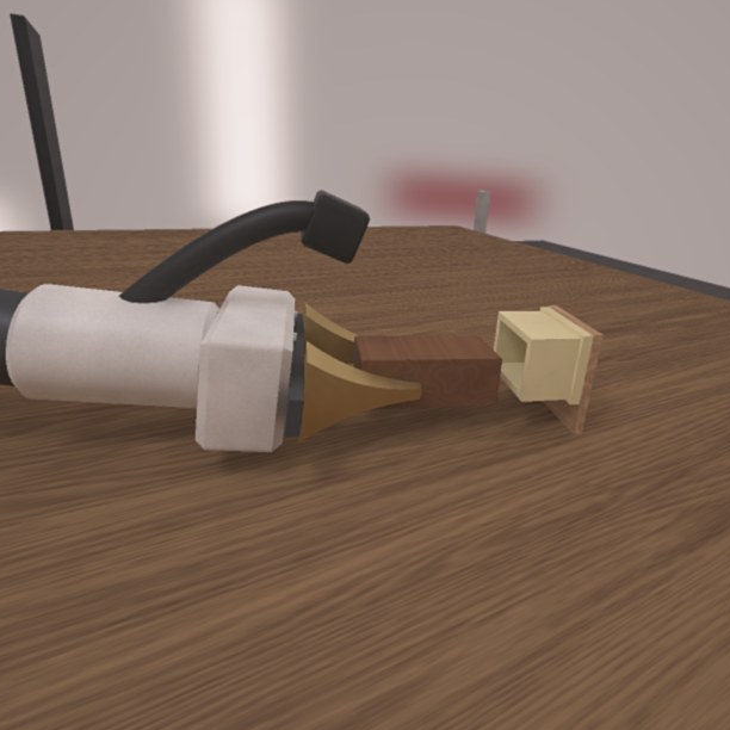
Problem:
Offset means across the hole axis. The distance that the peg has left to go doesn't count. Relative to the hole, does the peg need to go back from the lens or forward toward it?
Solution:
Forward toward the lens, 4 mm.
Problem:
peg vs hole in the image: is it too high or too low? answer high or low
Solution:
low
